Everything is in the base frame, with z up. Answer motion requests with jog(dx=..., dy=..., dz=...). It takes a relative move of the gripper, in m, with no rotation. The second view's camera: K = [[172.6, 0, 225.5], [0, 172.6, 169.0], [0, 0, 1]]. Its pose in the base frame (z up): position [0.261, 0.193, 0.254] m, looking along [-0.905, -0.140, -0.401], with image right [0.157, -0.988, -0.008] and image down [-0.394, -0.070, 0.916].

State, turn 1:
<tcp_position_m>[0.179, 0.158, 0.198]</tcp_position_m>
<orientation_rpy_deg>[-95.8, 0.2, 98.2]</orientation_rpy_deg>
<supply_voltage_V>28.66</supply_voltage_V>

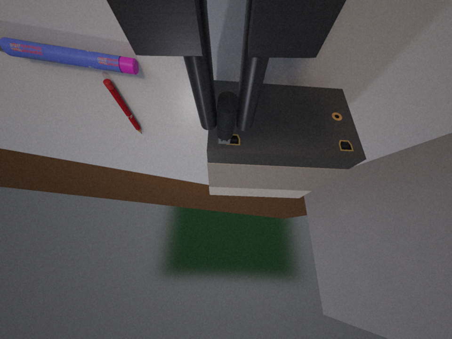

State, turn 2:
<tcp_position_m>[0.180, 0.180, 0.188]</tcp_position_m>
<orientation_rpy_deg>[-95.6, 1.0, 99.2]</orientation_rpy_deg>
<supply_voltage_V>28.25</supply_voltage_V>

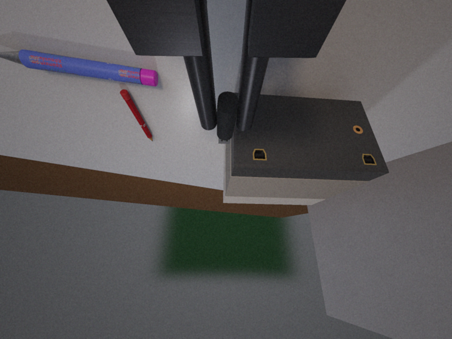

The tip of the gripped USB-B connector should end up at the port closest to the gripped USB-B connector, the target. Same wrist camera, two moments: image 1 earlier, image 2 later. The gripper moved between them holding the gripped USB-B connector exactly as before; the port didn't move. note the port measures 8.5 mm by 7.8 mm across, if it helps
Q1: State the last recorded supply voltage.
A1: 28.25 V
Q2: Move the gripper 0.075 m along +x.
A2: jog(dx=0.075, dy=0.000, dz=0.000)
